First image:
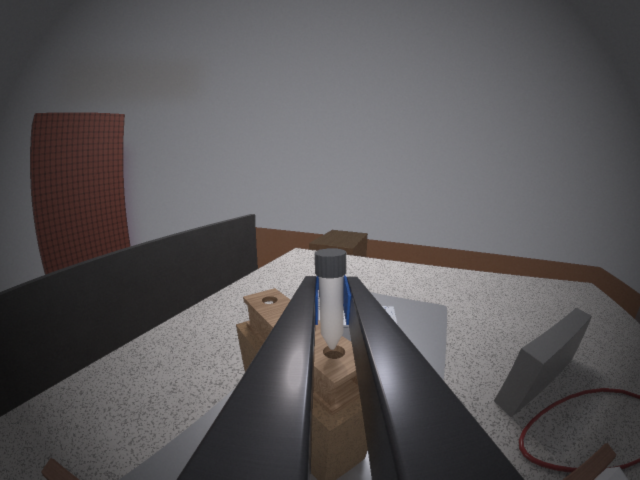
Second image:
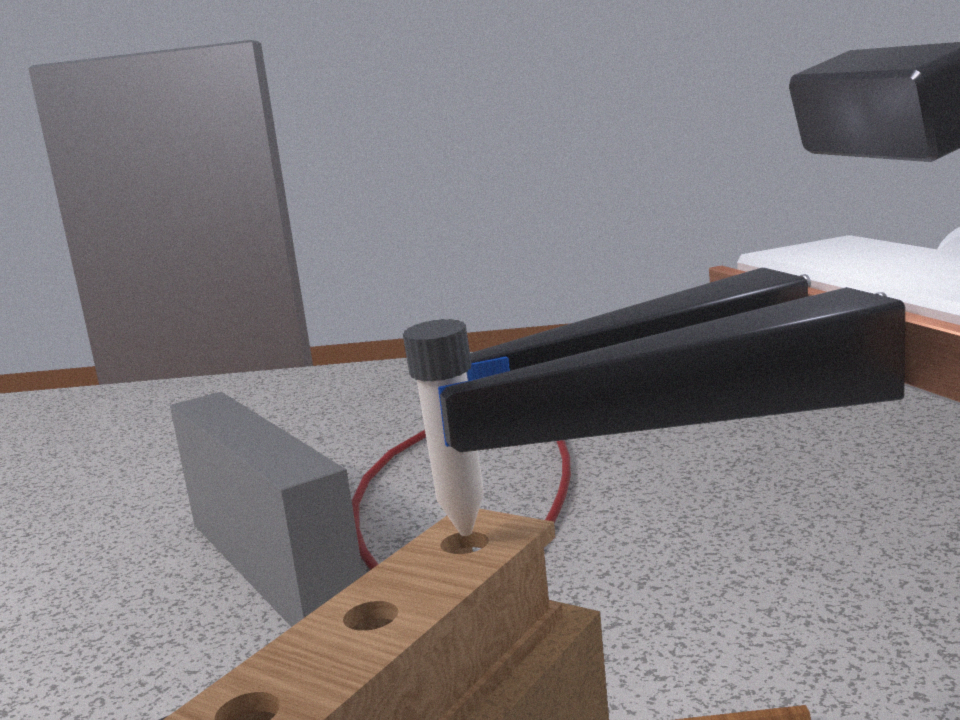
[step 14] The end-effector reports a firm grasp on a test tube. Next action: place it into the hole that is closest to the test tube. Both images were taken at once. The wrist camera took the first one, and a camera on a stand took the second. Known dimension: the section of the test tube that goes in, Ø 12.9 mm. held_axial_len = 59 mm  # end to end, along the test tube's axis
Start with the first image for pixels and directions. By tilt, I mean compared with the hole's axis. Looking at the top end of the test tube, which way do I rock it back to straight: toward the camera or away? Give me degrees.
Toward the camera, 2°
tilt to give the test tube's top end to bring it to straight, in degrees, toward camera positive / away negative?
+2°
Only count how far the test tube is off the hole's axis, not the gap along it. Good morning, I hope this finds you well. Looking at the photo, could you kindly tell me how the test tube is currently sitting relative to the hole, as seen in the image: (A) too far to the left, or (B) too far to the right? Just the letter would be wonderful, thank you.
A
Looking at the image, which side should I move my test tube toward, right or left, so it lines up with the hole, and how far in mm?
Right, 1 mm
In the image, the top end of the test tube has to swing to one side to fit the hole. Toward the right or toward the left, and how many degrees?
Toward the right, 3°
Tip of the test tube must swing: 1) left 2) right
1
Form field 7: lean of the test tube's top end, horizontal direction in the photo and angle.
Left, 3°
